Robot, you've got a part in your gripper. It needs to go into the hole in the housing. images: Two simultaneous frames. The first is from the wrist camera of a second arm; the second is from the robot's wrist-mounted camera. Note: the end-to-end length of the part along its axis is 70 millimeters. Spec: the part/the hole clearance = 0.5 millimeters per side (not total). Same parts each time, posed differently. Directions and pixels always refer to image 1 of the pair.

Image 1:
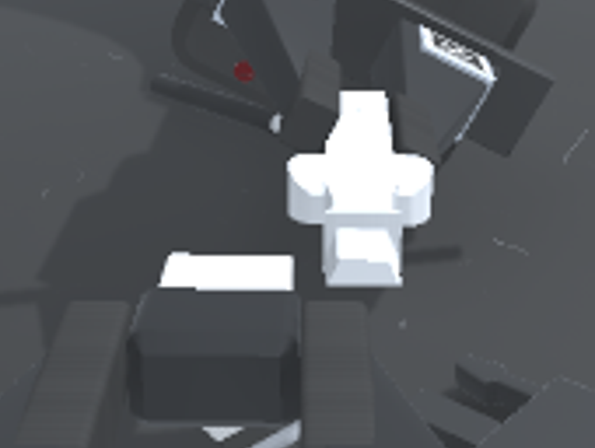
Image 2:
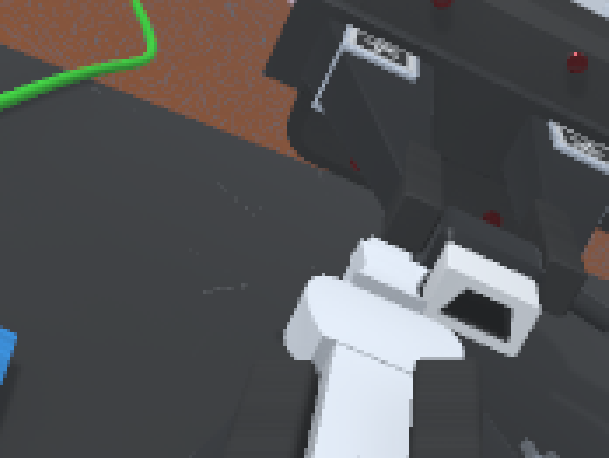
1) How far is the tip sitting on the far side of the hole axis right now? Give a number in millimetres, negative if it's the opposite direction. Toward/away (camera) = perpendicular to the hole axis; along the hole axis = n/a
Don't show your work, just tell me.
-3.3

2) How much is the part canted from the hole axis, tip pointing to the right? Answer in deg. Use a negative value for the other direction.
0
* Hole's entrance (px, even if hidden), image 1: (230, 287)
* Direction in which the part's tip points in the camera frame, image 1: [-0.02, 0.33, -0.94]

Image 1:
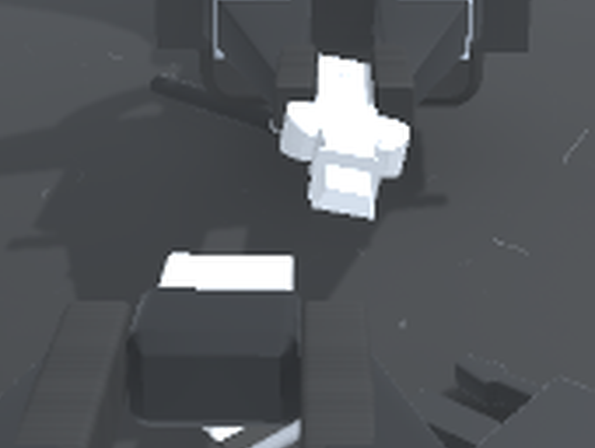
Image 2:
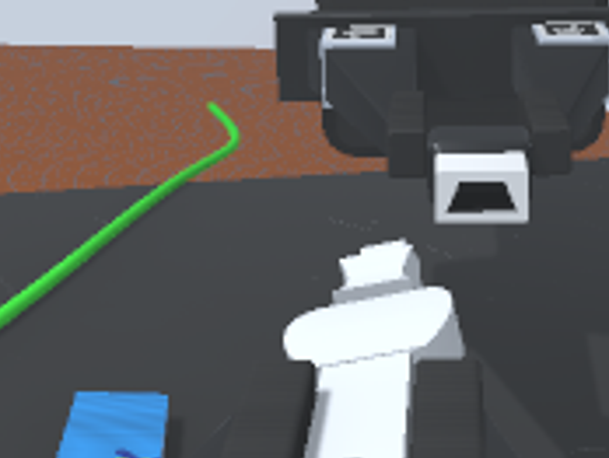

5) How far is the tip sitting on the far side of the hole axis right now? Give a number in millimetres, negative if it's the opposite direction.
-1.9

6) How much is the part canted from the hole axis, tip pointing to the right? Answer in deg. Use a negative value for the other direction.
0
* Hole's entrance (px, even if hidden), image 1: (230, 287)
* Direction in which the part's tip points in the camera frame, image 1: [-0.02, 0.33, -0.94]

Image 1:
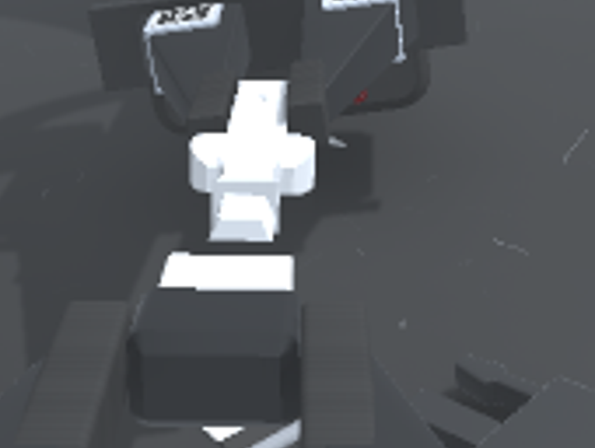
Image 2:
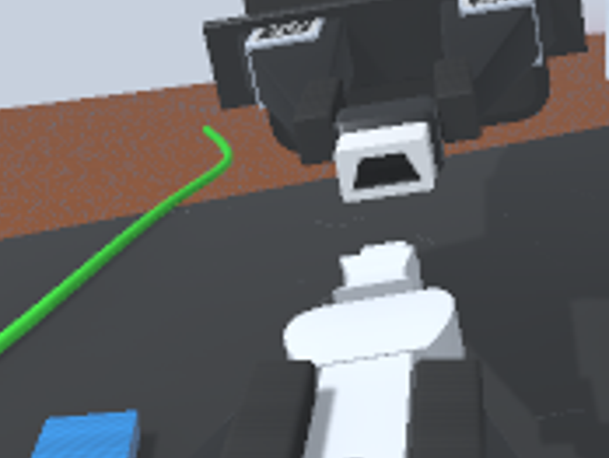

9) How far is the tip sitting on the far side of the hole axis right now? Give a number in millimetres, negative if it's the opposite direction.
4.3

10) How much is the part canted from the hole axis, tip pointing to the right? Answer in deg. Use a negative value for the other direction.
0
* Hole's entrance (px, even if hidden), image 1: (230, 287)
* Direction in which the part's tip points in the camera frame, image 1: [-0.02, 0.33, -0.94]

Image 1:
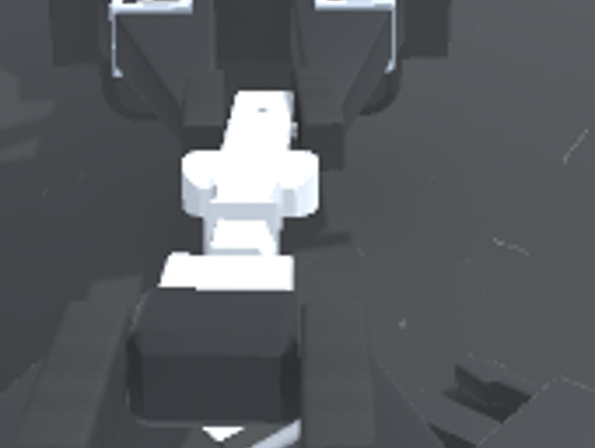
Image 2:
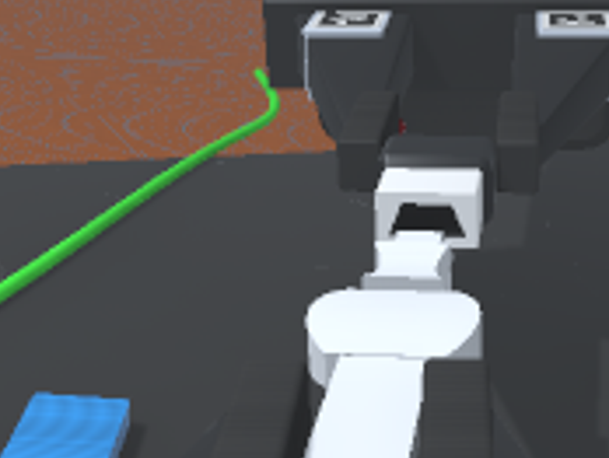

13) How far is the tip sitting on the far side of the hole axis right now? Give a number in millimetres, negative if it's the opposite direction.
0.0

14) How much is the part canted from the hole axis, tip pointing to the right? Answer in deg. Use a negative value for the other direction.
0
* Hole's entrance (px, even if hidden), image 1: (230, 287)
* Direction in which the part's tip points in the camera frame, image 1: [-0.02, 0.33, -0.94]

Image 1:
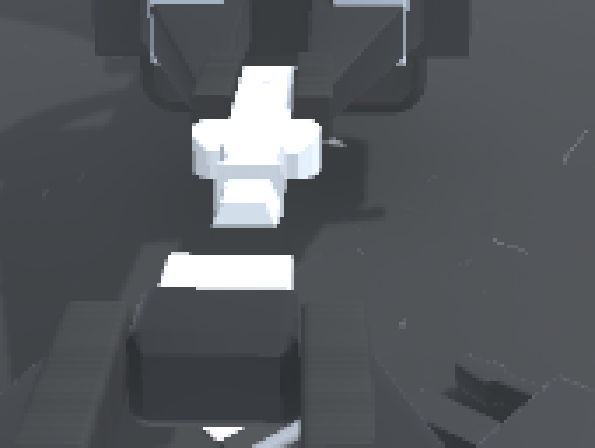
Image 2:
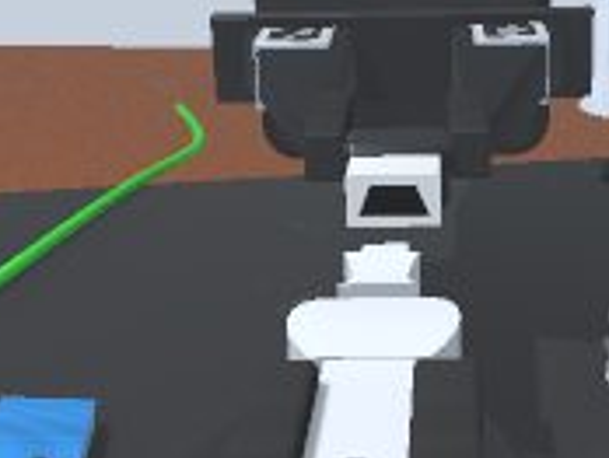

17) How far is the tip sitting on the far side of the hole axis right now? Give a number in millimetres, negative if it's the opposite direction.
0.0

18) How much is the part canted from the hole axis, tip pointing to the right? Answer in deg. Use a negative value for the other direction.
0
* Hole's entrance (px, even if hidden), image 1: (230, 287)
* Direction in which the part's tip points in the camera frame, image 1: [-0.02, 0.33, -0.94]

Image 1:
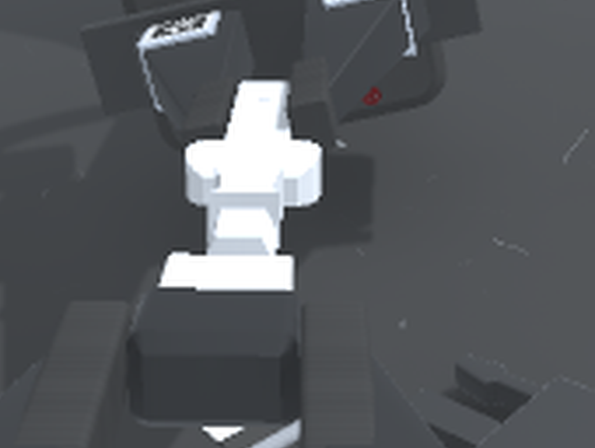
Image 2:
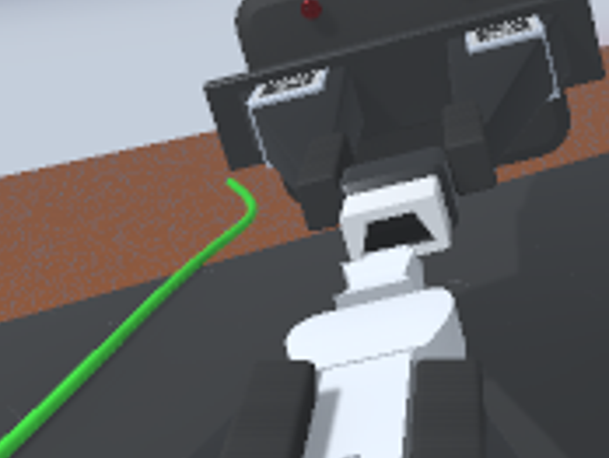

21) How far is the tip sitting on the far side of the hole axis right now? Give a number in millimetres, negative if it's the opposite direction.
-0.1

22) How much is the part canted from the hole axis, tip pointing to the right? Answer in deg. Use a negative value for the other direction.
0
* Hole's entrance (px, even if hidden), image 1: (230, 287)
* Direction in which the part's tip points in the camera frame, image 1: [-0.03, 0.33, -0.94]
